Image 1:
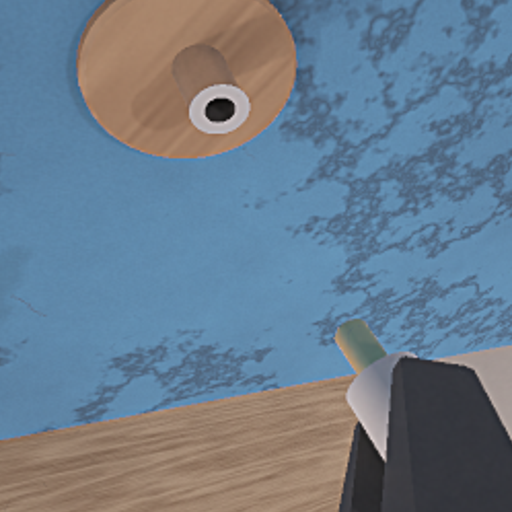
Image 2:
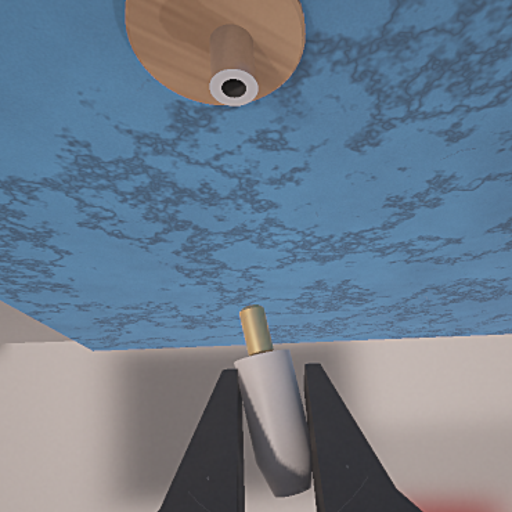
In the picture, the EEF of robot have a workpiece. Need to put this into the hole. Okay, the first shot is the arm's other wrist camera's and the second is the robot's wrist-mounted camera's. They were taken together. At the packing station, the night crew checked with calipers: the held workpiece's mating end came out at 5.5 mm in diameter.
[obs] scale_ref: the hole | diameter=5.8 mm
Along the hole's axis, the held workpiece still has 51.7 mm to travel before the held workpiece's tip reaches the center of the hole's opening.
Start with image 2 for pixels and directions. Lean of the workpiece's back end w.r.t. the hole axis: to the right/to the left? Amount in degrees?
right, 9°

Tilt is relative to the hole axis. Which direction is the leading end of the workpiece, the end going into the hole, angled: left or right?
left

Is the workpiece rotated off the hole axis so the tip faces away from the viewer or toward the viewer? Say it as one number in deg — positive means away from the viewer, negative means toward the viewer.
-1

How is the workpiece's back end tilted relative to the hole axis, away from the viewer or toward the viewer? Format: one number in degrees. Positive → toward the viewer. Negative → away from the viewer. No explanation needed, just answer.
-1

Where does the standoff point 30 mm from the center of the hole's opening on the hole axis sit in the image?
(240, 208)

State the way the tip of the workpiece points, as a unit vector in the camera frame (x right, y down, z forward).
[-0.23, -0.96, 0.14]

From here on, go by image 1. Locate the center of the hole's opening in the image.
(220, 110)

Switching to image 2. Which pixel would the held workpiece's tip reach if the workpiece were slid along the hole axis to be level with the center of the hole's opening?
(238, 96)

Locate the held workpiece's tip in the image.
(250, 307)

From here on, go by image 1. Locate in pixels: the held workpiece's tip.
(347, 328)

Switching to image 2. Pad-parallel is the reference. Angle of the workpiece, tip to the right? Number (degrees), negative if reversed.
-9

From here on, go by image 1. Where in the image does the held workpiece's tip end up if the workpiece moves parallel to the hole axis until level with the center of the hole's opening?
(234, 106)

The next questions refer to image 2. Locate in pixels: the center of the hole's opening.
(234, 88)

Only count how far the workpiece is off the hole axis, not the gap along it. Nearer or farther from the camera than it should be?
farther

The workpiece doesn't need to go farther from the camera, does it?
No, it doesn't.

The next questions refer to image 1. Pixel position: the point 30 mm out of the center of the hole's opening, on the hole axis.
(279, 230)
